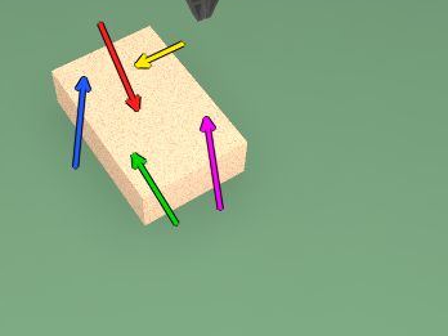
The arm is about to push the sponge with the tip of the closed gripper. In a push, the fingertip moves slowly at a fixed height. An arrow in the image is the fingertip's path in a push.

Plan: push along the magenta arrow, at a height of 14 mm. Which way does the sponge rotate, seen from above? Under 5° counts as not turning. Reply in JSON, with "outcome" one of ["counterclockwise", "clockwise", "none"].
{"outcome": "counterclockwise"}
